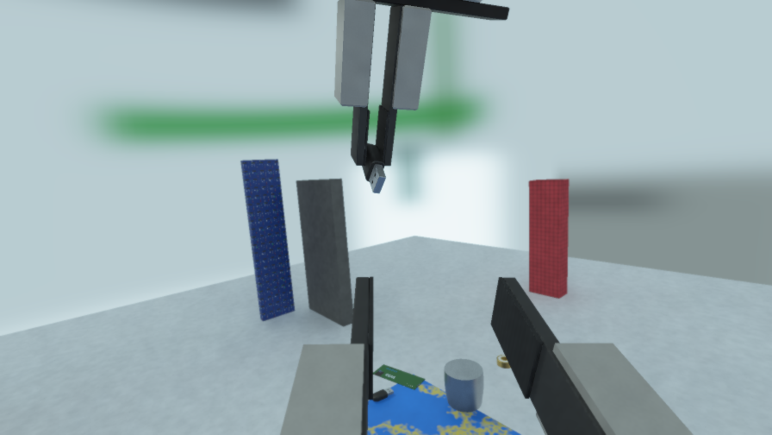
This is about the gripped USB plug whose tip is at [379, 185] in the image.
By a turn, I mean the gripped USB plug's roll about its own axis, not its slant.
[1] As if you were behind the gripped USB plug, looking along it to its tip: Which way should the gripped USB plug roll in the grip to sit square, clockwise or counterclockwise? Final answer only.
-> Clockwise
